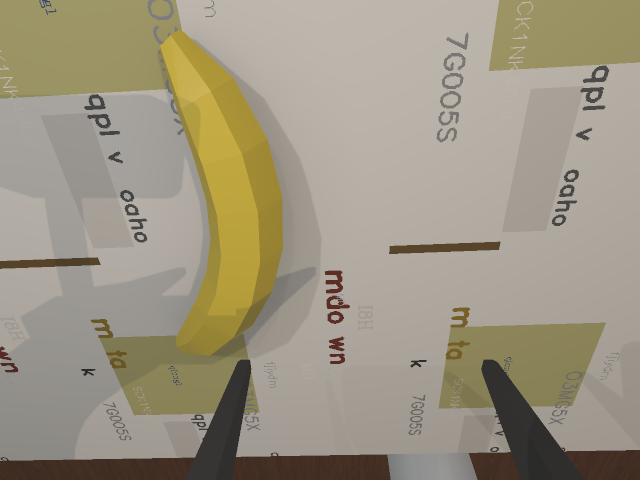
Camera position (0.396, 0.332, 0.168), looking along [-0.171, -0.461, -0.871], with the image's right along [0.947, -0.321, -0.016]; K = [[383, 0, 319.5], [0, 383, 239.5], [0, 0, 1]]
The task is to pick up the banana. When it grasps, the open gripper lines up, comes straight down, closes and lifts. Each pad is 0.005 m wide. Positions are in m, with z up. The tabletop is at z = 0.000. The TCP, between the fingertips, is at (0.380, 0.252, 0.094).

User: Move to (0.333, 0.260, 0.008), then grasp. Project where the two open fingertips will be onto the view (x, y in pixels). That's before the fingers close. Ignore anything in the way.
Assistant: (184, 235) and (315, 235)

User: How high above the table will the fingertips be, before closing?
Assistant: 0.008 m

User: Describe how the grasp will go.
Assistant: It's held firmly, and lifts cleanly.
